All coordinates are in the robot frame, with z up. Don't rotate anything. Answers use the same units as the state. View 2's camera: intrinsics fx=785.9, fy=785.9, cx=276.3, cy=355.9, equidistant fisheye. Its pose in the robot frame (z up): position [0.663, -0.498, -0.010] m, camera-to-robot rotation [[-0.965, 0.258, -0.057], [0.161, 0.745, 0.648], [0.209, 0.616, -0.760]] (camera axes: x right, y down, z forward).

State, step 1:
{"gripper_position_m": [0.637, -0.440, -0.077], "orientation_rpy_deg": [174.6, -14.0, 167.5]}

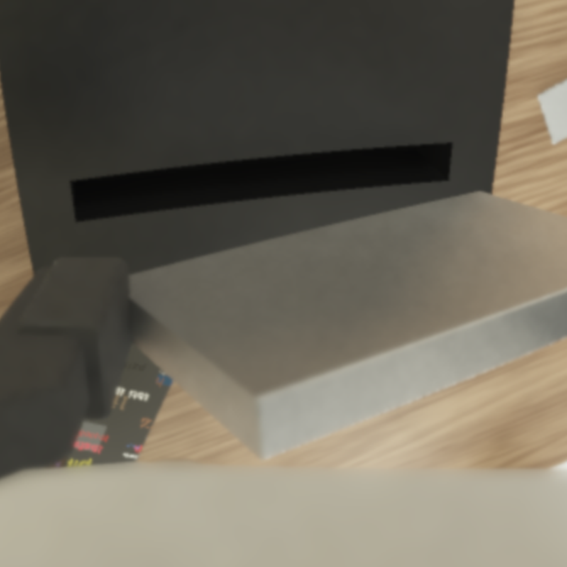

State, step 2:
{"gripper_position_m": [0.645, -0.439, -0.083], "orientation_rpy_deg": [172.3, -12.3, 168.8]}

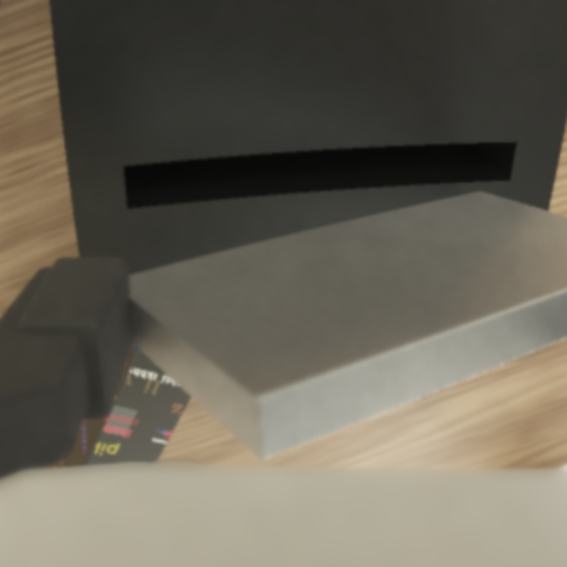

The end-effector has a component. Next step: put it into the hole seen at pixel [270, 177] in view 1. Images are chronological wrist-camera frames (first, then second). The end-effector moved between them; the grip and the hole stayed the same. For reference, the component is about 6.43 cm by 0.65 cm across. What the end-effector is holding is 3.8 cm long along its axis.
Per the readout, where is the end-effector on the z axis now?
-0.083 m

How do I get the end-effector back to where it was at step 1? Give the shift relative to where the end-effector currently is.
[-0.008, -0.001, 0.006]

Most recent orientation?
[172.3, -12.3, 168.8]
